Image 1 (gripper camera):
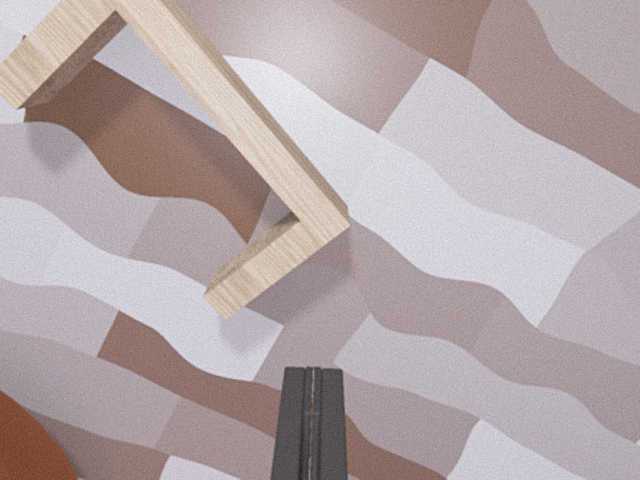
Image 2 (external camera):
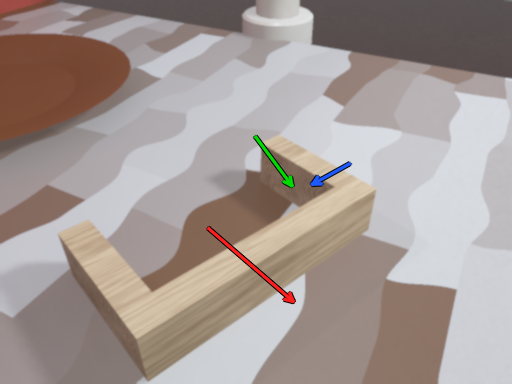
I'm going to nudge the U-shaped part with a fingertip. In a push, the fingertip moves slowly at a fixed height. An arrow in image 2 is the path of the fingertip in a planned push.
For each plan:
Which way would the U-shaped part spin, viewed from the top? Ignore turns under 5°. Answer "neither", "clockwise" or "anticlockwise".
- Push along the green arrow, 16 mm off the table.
clockwise
